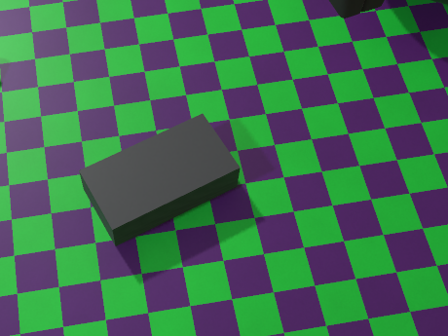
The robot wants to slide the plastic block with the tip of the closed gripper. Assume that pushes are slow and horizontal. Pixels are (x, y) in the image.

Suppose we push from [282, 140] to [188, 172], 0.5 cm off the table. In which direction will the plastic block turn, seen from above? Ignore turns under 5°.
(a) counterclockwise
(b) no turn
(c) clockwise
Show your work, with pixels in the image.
In the image, it goes mostly left.
The center of mass is at [159, 178]. Projected to the push's height, it's at [159, 183].
The push's line passes through the center of mass.
Pushing left, through the center of mass, slides it with almost no turn.
Answer: b
